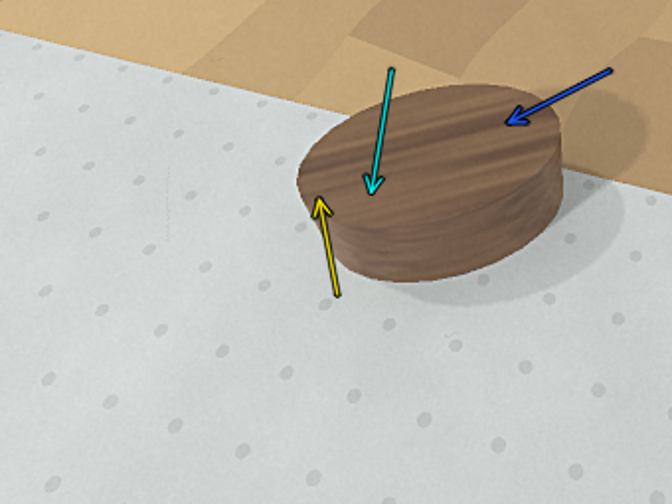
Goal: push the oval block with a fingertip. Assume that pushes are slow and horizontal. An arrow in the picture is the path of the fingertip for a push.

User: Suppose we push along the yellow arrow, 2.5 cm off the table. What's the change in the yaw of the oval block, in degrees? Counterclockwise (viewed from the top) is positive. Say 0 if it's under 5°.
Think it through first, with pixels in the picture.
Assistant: The push goes from (337, 294) to (319, 199).
In the picture, it goes mostly up.
The center of mass is at (440, 181). Projected to the push's height, it's at (435, 163).
The push's line passes left of the center of mass.
Pushing up, left of the center of mass, turns it clockwise.
Answer: -27
